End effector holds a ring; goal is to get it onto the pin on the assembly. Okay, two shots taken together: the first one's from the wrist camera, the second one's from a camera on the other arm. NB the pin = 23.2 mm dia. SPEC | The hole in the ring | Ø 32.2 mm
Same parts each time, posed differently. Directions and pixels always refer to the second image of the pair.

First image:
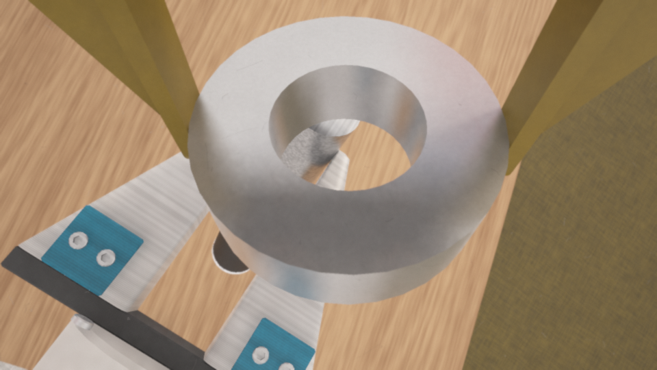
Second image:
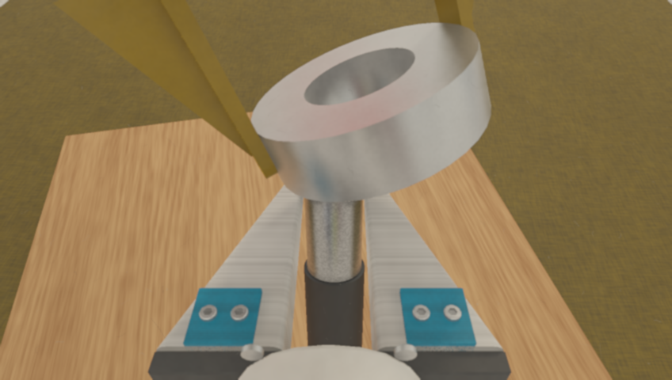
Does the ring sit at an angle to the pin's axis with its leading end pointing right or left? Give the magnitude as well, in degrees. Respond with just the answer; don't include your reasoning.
20.2 degrees right
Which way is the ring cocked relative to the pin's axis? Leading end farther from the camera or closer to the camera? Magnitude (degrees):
8.5 degrees farther
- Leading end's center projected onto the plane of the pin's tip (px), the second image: (376, 171)

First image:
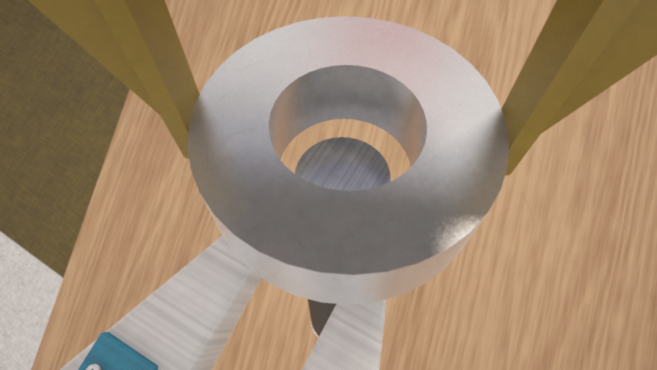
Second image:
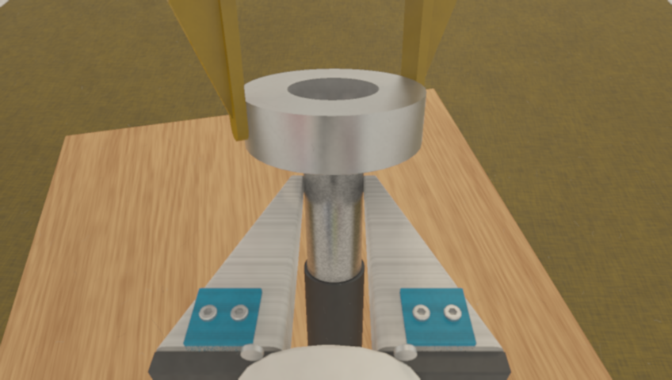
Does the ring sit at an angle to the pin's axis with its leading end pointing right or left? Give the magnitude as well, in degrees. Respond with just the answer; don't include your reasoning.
0.0 degrees
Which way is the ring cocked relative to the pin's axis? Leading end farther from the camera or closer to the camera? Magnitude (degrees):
0.0 degrees
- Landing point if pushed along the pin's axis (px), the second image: (333, 139)

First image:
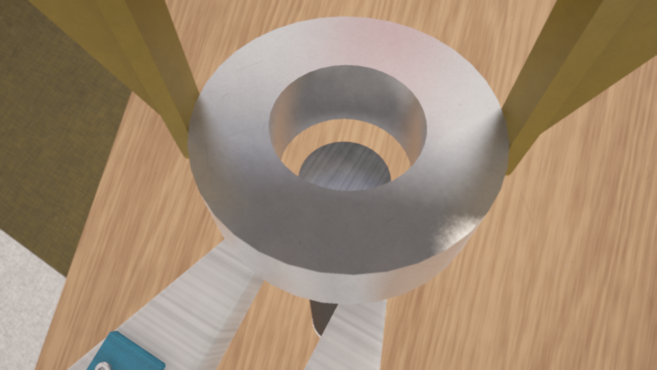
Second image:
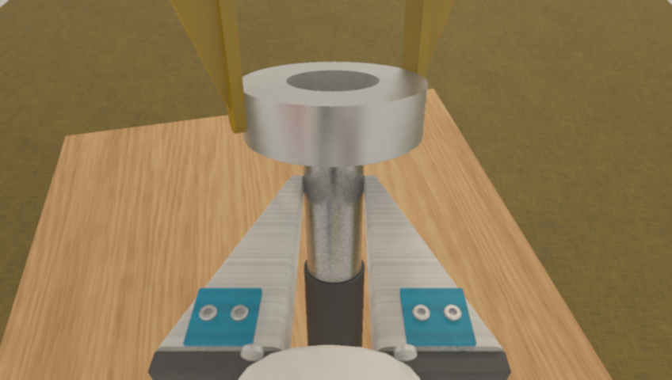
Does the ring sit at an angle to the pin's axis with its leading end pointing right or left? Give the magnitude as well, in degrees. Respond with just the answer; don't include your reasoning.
0.0 degrees
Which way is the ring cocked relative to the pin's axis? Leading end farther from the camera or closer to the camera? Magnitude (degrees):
0.0 degrees
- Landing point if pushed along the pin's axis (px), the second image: (333, 140)

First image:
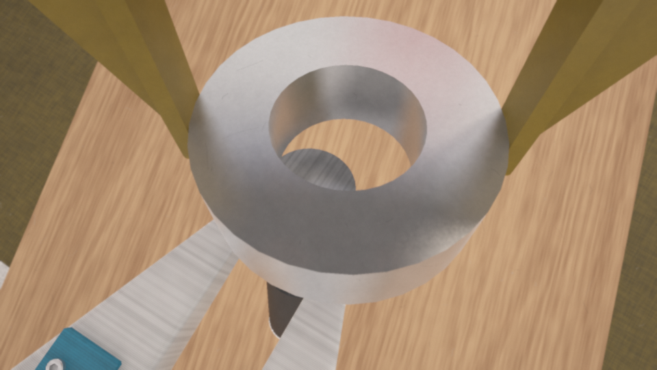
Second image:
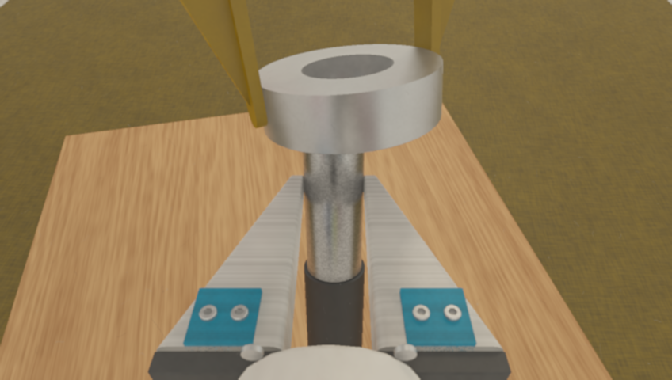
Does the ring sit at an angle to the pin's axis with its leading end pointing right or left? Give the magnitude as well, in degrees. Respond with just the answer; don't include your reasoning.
5.4 degrees right
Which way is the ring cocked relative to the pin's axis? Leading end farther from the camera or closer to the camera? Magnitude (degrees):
2.8 degrees farther
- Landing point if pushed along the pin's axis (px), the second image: (351, 137)

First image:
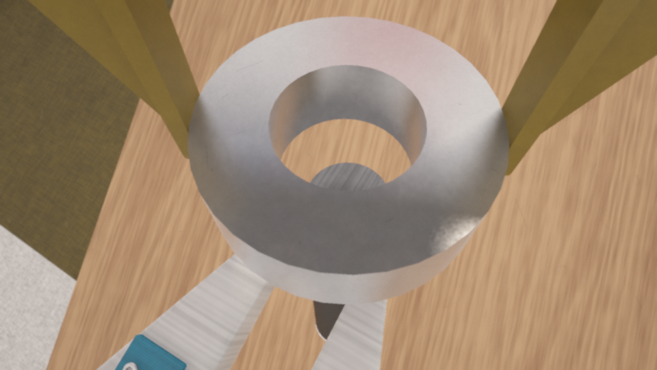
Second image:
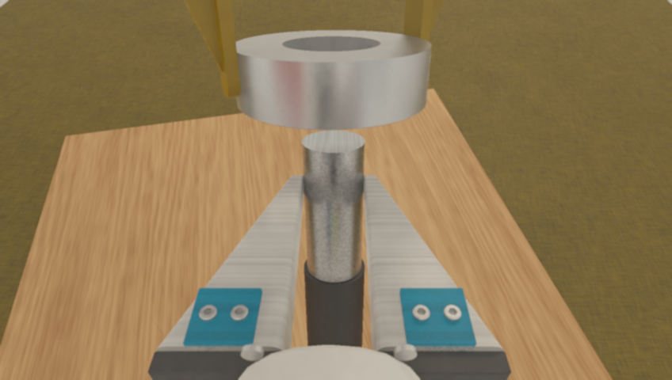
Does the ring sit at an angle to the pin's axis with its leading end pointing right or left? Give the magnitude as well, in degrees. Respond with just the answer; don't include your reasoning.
0.3 degrees right
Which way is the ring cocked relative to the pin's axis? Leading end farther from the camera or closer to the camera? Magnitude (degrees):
0.2 degrees farther
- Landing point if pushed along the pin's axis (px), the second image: (332, 142)
